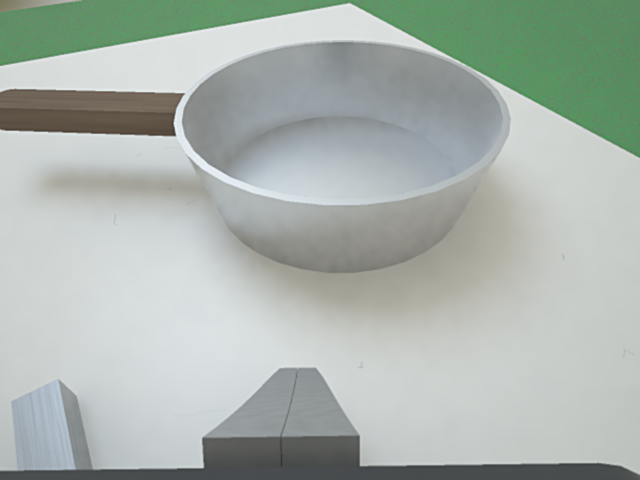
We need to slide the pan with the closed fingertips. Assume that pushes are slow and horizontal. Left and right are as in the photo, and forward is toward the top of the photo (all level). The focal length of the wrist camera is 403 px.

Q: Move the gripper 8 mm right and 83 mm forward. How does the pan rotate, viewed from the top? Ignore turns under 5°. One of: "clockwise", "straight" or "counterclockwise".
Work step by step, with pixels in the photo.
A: The push goes from (298, 388) to (321, 222).
In the photo, it goes mostly up.
The center of mass is at (327, 154). Projected to the push's height, it's at (327, 163).
The push's line passes through the center of mass.
Pushing up, through the center of mass, slides it with almost no turn.
Answer: straight
